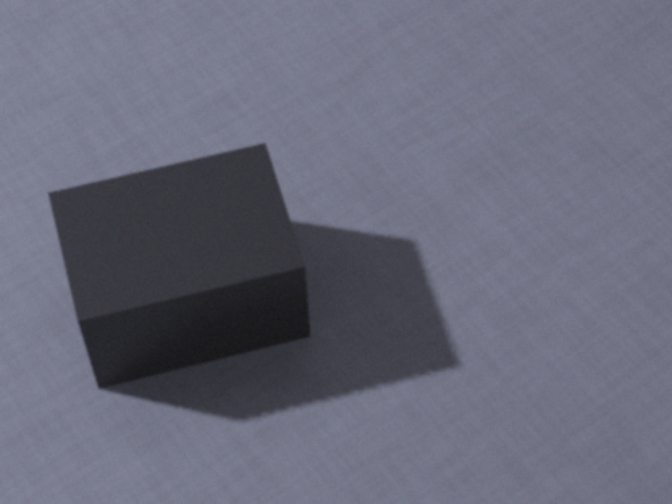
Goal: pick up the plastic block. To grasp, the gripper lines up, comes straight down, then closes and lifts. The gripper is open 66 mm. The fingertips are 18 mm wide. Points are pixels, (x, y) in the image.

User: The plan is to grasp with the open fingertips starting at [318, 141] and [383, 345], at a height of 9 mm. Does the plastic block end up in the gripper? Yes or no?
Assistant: No
